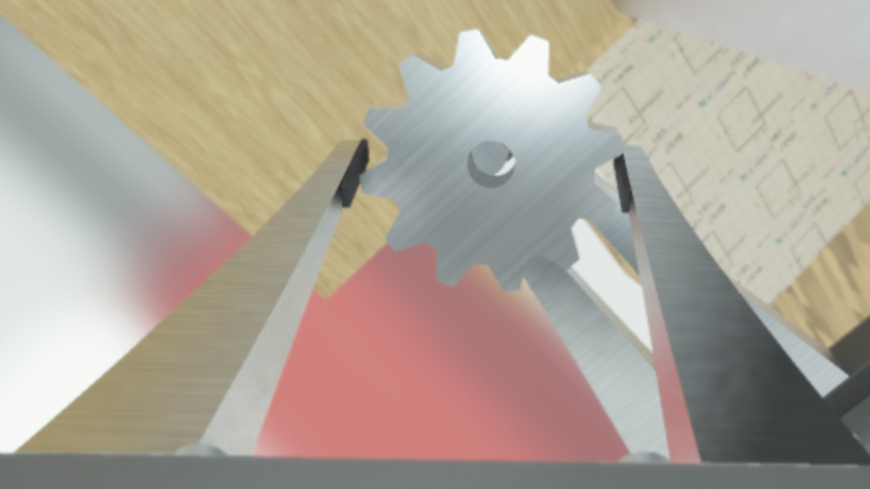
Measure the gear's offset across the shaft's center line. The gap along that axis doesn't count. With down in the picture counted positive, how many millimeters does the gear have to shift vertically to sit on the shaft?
2 mm

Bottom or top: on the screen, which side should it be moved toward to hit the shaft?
bottom

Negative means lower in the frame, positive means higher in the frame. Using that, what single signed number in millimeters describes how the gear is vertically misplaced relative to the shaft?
+2 mm

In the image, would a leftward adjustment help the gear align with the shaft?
Yes
